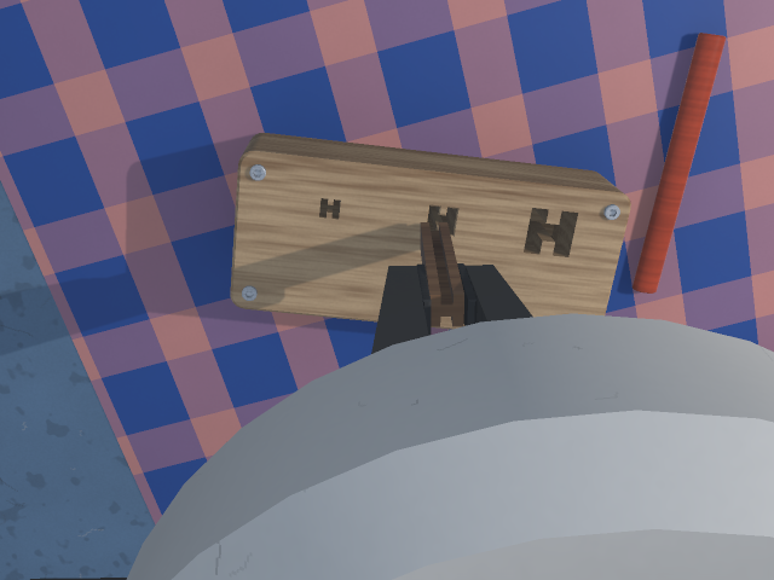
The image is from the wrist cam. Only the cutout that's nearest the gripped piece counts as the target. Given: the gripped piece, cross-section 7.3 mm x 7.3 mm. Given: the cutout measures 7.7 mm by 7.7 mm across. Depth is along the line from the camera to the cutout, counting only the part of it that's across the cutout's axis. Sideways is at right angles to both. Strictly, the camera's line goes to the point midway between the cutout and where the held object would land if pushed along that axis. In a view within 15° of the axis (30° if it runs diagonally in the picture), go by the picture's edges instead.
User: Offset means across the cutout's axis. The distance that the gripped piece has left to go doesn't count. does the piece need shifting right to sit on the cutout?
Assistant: yes

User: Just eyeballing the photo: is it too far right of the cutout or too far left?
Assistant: It's too far left.

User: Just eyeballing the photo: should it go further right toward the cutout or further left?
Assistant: It should go further right.

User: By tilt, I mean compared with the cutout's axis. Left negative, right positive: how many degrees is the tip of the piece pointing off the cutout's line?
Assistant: 2°

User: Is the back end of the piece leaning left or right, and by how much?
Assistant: Left, 2°

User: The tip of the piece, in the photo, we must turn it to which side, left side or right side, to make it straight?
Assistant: left

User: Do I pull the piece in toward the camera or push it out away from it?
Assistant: Pull it in toward the camera, 1.6 mm.

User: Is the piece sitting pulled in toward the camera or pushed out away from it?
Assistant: Pushed out away from the camera, 1.6 mm.

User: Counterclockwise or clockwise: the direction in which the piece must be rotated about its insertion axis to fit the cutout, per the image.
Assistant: clockwise

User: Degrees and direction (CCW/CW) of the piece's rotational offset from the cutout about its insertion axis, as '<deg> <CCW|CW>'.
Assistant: 8 CCW

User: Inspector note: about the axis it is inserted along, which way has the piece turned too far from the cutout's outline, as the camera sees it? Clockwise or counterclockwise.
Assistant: counterclockwise
